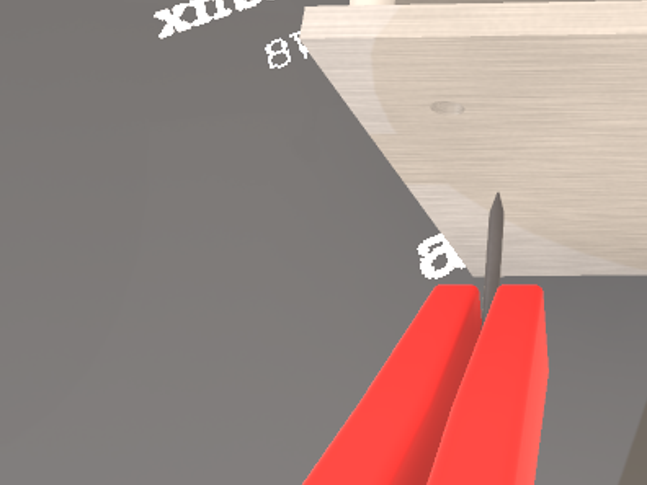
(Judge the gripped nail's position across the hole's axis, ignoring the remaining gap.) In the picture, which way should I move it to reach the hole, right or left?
left
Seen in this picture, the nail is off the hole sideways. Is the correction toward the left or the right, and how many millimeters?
Toward the left, 7 mm
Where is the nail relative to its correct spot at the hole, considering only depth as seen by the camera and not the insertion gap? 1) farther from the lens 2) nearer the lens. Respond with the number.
1
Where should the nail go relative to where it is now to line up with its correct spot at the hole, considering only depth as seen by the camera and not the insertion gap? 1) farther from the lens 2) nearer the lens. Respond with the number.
2
